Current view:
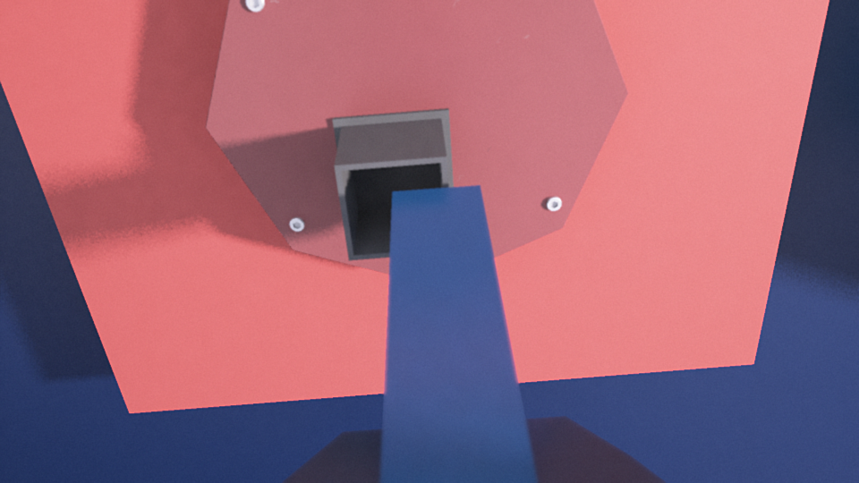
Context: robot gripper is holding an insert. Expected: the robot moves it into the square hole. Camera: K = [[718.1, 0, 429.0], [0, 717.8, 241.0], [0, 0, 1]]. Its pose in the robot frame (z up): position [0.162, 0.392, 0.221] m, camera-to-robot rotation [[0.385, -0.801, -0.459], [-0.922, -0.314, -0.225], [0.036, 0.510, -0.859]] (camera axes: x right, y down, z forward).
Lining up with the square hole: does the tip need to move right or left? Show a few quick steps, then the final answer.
Tip at [438, 224], square hole at [395, 210]
Gap along the axis ≈ 1.7 mm
Pushed straight in, it lands at [438, 220]
Its miss has a component of 42.3 px right
Scale that way ≈ 4.34 px/mm
Offset = 42.3 / 4.34 = 9.7 mm
Final answer: left
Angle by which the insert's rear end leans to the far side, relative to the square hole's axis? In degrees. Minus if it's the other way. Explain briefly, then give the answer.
If it were straight, the insert would be seen about 29° from end-on
It's seen about 30° from end-on
Its rear end leans 30 - 29 = 1° to the far side, so its tip points to the near side
Final answer: 1
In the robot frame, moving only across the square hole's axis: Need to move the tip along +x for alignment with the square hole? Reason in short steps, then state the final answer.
Move right ≈ -9.7 mm, along [0.41, -0.91, 0.00]
Move to the far side ≈ -3.1 mm, along [-0.91, -0.41, 0.00]
x: -9.7 × 0.41 + -3.1 × -0.91 = -1.2 mm
Final answer: no
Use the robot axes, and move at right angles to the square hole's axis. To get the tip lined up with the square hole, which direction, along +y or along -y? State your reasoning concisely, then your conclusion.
Move right ≈ -9.7 mm, along [0.41, -0.91, 0.00]
Move to the far side ≈ -3.1 mm, along [-0.91, -0.41, 0.00]
y: -9.7 × -0.91 + -3.1 × -0.41 = 10.1 mm
Final answer: +y
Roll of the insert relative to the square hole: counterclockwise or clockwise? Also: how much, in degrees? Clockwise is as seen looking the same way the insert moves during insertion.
0°
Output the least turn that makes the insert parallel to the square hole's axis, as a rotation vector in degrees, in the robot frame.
[0, 0, 0]
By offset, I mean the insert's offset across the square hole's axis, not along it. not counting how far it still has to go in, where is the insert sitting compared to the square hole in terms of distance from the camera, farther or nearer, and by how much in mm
farther, 3.1 mm
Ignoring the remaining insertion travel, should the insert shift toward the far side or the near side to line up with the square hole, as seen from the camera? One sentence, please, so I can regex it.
It should shift toward the near side.
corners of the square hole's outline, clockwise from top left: [341, 170], [441, 162], [447, 248], [353, 255]
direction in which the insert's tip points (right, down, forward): [-0.03, -0.51, 0.86]
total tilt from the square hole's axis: 1°
